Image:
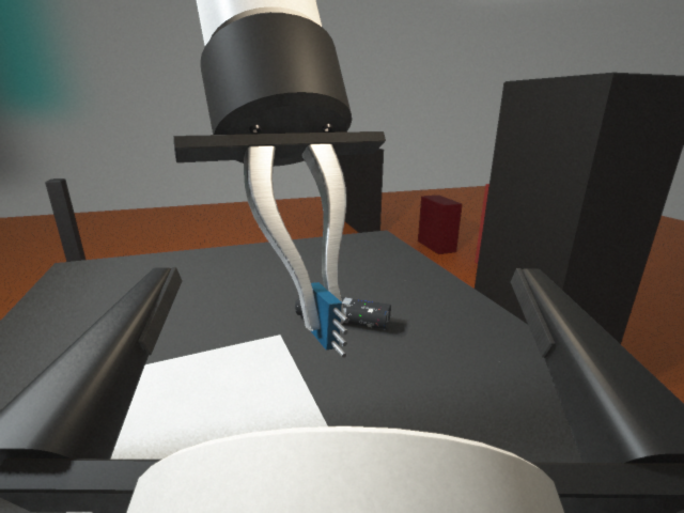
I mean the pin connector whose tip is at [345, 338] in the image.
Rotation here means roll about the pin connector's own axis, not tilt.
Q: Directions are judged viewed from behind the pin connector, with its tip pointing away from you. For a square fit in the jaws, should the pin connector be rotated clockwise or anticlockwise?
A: clockwise

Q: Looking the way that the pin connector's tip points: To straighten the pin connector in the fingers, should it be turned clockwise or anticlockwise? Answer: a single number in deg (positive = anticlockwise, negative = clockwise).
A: -5

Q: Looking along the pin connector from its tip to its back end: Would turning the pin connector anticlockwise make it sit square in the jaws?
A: yes
